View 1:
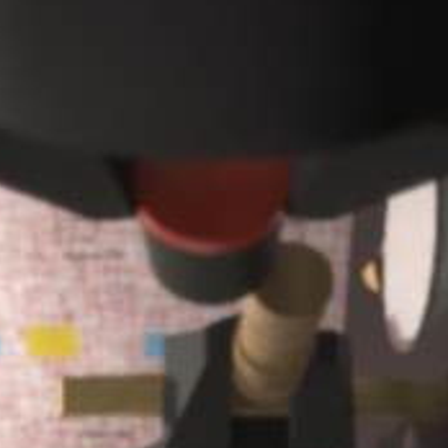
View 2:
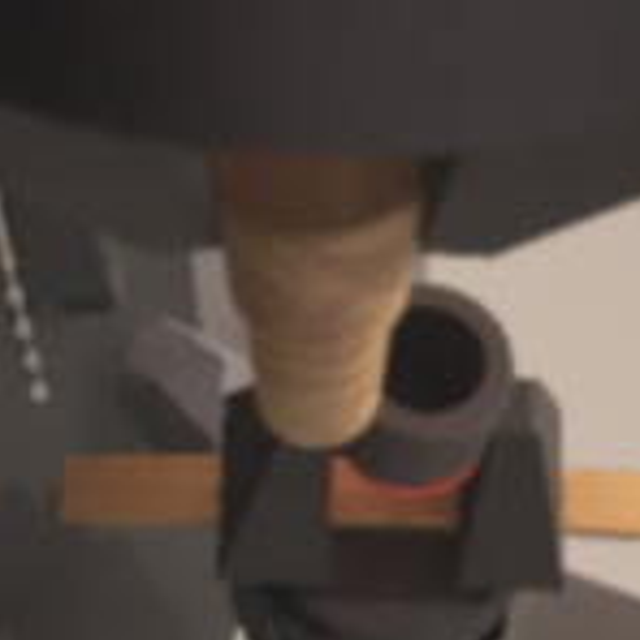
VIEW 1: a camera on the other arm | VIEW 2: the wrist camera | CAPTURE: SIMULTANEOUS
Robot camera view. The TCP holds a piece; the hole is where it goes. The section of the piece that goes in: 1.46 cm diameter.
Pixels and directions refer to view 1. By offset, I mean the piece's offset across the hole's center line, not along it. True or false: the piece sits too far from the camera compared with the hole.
False
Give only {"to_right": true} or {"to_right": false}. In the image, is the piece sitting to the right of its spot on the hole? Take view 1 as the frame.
{"to_right": true}
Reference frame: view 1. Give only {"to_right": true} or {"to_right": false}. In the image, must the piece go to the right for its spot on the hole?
{"to_right": false}
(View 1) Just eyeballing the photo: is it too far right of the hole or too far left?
It's too far right.
